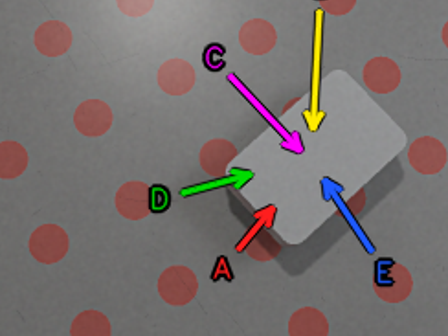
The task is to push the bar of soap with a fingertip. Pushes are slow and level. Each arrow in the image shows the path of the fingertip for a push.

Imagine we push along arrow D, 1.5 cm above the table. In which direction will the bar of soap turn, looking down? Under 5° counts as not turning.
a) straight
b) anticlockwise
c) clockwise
a
